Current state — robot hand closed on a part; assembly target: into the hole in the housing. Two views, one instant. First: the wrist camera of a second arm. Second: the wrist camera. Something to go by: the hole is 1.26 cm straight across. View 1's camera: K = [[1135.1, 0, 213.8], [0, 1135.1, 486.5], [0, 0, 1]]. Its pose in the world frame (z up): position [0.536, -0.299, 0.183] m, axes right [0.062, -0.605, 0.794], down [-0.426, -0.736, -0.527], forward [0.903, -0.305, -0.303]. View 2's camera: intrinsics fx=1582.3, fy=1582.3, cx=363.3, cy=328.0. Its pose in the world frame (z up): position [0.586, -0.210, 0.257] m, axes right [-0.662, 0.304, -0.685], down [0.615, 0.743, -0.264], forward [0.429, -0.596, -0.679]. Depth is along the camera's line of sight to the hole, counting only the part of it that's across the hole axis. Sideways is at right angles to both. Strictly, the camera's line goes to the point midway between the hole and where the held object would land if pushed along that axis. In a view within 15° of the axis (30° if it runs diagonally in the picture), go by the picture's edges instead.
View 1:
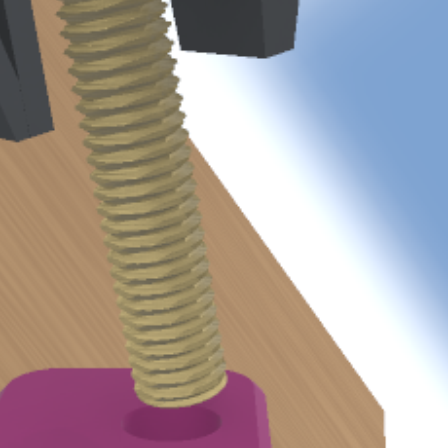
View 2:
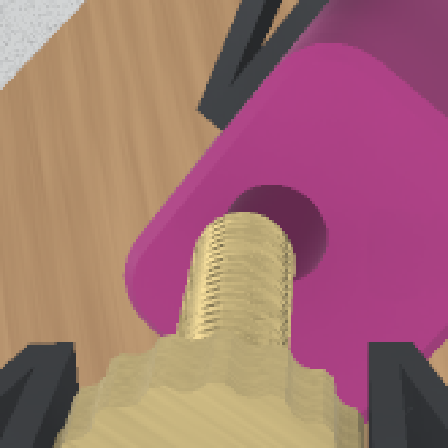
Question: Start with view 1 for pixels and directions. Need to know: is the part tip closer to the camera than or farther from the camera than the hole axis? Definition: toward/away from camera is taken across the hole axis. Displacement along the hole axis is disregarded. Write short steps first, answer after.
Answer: View 1: tip at [182, 387], hole at [171, 421]
View 2: tip at [244, 256], hole at [275, 234]
Let g be the gap along the axis, d the offset away from view 1's camera, and s the offset to the right in view 1
s ≈ 1.4 mm
In view 1 it looks 4.3 mm out along the axis: 0.93 g + 0.37 d = 4.3
In view 2 it looks 4.1 mm out along the axis: 0.44 g + 0.89 d - 0.11 s = 4.1
Solving: g = 3.4 mm, d = 3.1 mm
Answer: farther
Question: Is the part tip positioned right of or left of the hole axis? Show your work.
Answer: Tip at [182, 387], hole at [171, 421]
Gap along the axis ≈ 3.4 mm
Pushed straight in, it lands at [182, 412]
Its miss has a component of 11.2 px right
Scale that way ≈ 7.98 px/mm
Offset = 11.2 / 7.98 = 1.4 mm
Answer: right
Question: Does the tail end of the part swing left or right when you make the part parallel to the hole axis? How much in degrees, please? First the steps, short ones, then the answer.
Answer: Tip at [182, 387]
30 mm back along its center line: [137, 148]
If it were straight, that would be at [178, 139]
The difference has a component of 40.8 px left
At about 8.87 px/mm, that's 40.8 / 8.87 = 4.6 mm
Its tail end leans asin(4.6 / 30) = 9° that way, so its tip points right
Answer: 9° right
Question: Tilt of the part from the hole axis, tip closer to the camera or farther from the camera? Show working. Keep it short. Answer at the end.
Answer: If it were straight, the part would be seen about 70° from end-on
It's seen about 64° from end-on
Its tail end leans 70 - 64 = 6° closer to the camera, so its tip points farther from the camera
Answer: farther
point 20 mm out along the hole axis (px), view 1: [168, 262]
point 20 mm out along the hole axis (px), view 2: [233, 304]
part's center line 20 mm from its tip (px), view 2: [234, 332]
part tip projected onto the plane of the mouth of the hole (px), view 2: [251, 245]
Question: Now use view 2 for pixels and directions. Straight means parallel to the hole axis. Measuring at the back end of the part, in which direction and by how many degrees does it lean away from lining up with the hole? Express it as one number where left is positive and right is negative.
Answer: -9°
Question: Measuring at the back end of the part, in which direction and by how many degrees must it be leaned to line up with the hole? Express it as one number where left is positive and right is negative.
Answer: +9°
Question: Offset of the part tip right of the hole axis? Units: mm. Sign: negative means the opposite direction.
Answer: -1.8
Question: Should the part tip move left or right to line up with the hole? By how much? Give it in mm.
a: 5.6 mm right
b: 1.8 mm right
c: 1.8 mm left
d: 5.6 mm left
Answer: b
